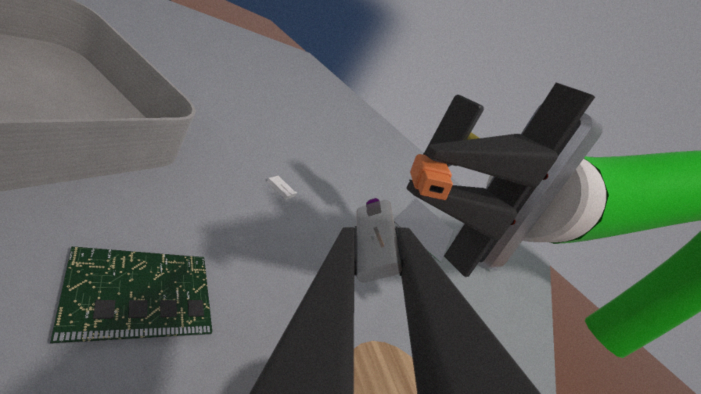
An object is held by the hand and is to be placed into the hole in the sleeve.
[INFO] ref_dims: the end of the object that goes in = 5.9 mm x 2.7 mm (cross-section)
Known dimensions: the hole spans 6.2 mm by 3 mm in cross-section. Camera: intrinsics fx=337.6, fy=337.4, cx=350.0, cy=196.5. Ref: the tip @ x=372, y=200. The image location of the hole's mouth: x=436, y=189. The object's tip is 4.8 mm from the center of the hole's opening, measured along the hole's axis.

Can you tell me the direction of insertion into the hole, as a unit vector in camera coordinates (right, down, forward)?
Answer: [0.01, -0.51, 0.86]

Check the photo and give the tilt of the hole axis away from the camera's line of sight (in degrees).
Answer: 32°

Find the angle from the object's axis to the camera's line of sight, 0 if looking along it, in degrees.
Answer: 31°

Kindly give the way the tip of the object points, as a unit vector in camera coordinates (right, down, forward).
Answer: [0.01, -0.51, 0.86]

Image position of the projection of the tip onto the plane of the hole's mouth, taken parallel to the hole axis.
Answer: x=372, y=194

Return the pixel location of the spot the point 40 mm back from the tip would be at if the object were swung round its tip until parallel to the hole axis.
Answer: x=377, y=259

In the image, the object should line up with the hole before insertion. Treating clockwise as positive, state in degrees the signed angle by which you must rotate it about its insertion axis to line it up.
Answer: +33°

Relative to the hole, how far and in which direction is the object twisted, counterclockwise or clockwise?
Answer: It's twisted 33° counterclockwise.

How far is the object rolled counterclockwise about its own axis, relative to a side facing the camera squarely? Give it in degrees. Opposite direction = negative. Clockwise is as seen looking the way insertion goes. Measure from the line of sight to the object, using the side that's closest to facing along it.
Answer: +14

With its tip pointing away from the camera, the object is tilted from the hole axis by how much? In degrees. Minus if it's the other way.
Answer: 0

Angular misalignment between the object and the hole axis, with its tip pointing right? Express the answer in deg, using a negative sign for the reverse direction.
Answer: 0

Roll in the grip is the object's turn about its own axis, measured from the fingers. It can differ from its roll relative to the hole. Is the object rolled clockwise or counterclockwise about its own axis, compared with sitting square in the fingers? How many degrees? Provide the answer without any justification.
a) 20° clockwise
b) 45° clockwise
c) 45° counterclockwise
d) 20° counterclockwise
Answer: d

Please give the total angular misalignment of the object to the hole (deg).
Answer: 0°
